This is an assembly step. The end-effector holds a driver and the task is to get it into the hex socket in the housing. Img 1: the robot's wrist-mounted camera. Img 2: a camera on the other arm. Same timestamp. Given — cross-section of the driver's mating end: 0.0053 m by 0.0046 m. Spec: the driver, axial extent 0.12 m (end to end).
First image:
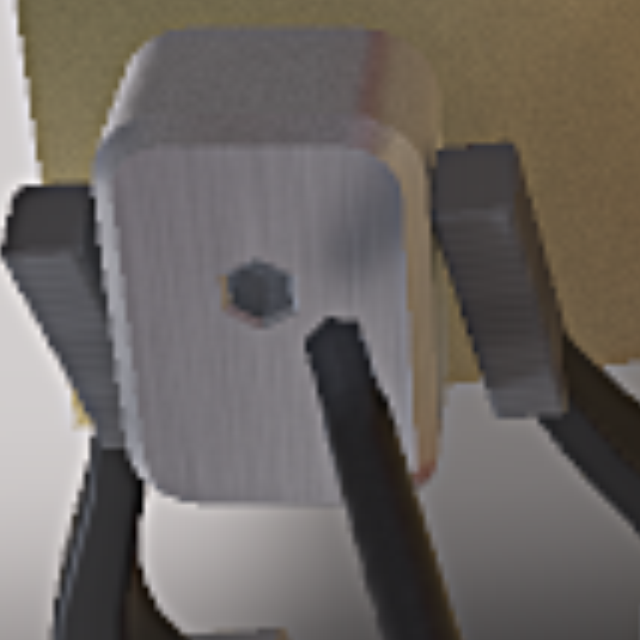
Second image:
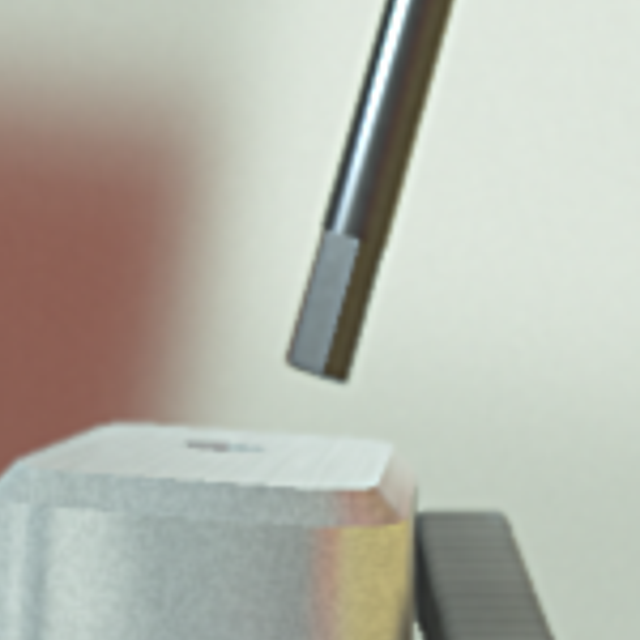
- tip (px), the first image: (334, 340)
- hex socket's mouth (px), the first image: (258, 294)
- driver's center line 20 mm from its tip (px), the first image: (379, 496)
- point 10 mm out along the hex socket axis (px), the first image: (241, 368)
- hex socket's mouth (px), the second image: (222, 446)
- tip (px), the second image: (314, 375)
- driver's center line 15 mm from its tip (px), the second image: (371, 173)
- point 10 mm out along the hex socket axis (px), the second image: (227, 302)
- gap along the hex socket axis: 5.3 mm
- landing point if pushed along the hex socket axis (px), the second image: (313, 453)
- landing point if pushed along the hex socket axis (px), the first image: (341, 301)

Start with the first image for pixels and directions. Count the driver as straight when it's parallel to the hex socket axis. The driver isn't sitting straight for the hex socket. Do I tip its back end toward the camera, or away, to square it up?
Away

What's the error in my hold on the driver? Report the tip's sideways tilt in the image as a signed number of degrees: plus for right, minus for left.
-15°

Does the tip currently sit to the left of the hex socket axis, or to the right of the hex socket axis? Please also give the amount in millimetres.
right, 6.7 mm

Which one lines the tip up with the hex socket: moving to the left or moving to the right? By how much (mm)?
left, 6.7 mm

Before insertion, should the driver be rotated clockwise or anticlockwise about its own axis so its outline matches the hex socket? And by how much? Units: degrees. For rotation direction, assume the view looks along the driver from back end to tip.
clockwise, 14 degrees

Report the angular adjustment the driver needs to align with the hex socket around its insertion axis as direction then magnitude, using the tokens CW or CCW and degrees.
CW 14
